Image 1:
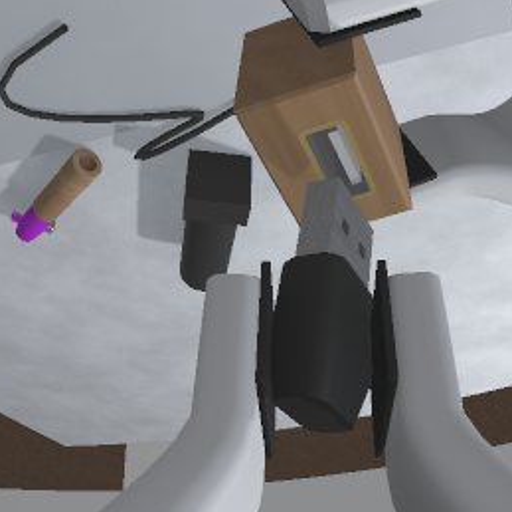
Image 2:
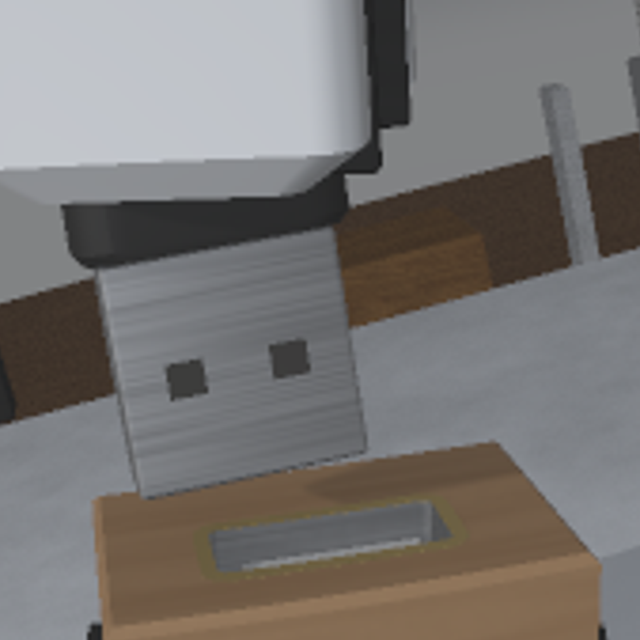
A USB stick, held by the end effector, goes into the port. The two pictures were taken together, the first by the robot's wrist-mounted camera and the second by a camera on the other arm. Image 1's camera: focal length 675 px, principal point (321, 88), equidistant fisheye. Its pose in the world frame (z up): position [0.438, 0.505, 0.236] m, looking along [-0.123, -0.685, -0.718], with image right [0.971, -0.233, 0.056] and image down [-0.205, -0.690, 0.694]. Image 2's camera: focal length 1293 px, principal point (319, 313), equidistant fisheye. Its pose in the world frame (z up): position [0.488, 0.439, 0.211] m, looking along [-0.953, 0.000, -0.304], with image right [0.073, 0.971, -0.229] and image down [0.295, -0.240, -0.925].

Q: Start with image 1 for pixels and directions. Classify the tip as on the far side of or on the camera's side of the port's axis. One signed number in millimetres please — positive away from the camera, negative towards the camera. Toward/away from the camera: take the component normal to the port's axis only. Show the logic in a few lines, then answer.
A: Image 1: tip at (341, 207), port at (338, 164)
Image 2: tip at (249, 468), port at (328, 536)
Let g be the gap along the axis, d the offset away from image 1's camera, and s the offset to the right in image 1
s ≈ 0.1 mm
In image 1 it looks 5.6 mm out along the axis: 0.66 g + 0.75 d = 5.6
In image 2 it looks -3.9 mm across the axis (right is positive): -0.99 d - 0.13 s = -3.9
Solving: g = 4.0 mm, d = 3.9 mm
=> 3.9
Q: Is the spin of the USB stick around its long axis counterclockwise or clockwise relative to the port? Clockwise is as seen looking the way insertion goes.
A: counterclockwise
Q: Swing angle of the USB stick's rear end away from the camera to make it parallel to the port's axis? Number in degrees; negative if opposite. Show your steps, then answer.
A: Tip at (341, 207)
20 mm back along its center line: (324, 342)
If it were straight, that would be at (348, 333)
The difference has a component of 10.9 px away from the camera
At about 4.94 px/mm, that's 10.9 / 4.94 = 2.2 mm
Its rear end leans asin(2.2 / 20) = 6° that way, so its tip points towards the camera
=> -6
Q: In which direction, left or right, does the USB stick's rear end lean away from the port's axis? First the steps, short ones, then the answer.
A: Tip at (341, 207)
20 mm back along its center line: (324, 342)
If it were straight, that would be at (348, 333)
The difference has a component of 25.0 px left
At about 8.95 px/mm, that's 25.0 / 8.95 = 2.8 mm
Its rear end leans asin(2.8 / 20) = 8° that way, so its tip points right
=> left
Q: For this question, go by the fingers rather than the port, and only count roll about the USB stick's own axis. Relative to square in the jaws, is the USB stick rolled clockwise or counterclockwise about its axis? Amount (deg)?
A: counterclockwise, 25°
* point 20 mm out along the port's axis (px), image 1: (345, 283)
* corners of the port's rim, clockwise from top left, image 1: (303, 135), (340, 124), (371, 191), (337, 200)
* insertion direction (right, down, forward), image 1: [-0.02, -0.57, 0.82]
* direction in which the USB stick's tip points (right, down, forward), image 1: [0.12, -0.66, 0.74]
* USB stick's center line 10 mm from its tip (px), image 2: (216, 280)
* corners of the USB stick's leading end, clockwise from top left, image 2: (132, 481), (348, 436), (370, 453), (141, 503)
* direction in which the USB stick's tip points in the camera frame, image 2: [0.16, 0.98, 0.15]
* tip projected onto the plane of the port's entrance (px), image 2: (256, 537)
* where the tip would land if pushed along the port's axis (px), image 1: (340, 186)
